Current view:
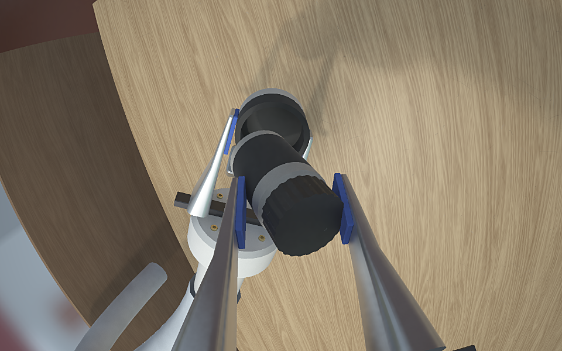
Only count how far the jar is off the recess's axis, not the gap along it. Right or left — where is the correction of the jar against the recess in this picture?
Right
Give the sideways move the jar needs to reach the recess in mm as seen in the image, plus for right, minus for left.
+7.0 mm
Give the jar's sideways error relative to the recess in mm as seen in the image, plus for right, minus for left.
-7.0 mm
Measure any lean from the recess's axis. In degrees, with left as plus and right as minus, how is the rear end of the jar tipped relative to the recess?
-20°
